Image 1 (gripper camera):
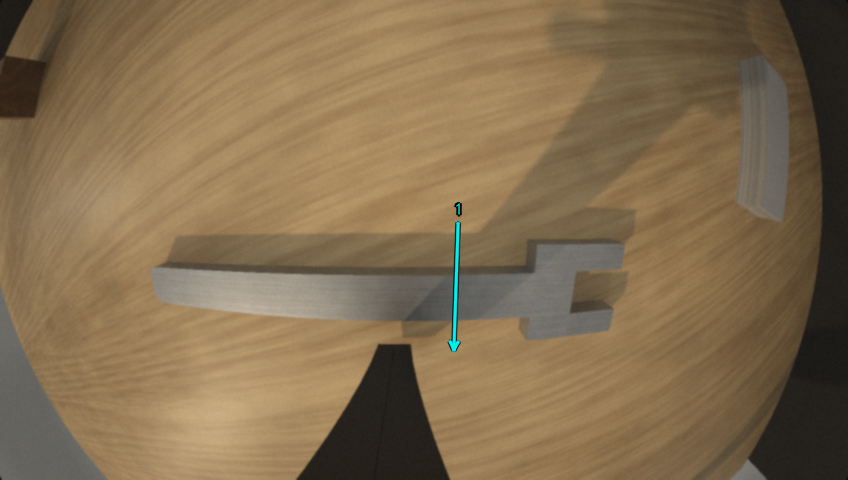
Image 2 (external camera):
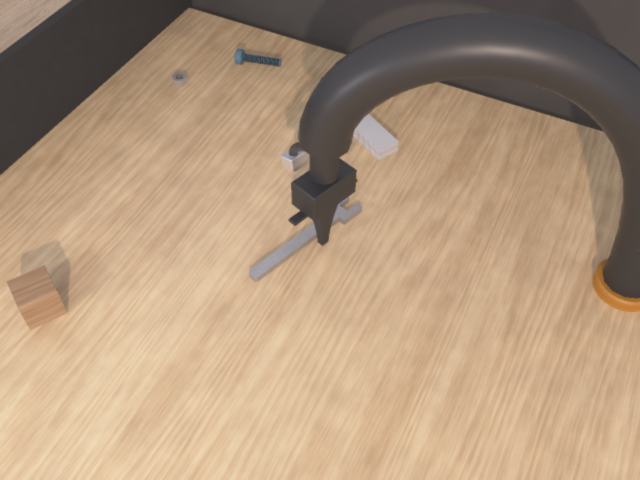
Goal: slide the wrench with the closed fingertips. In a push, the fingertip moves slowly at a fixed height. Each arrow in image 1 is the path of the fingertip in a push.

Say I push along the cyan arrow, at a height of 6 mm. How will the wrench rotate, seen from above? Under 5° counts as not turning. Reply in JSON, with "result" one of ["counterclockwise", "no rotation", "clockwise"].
{"result": "clockwise"}
